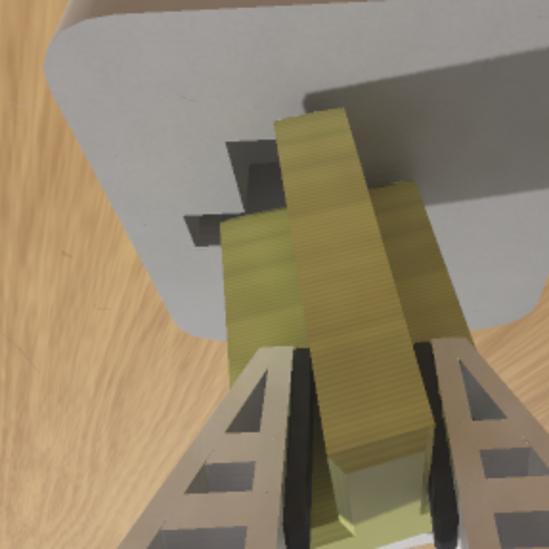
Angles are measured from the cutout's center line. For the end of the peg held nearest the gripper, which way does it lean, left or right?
right

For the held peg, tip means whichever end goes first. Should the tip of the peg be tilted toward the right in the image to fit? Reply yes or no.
yes

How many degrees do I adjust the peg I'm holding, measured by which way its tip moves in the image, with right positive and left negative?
10.3°

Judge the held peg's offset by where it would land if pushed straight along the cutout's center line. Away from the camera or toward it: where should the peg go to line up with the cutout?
Away from it

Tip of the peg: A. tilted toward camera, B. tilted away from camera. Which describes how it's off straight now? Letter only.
B

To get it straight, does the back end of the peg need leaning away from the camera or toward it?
Away from the camera

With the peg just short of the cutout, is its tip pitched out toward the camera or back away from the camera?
Back away from the camera

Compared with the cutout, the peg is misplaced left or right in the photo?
Right

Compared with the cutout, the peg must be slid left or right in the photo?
Left

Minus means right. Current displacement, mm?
-6.3 mm
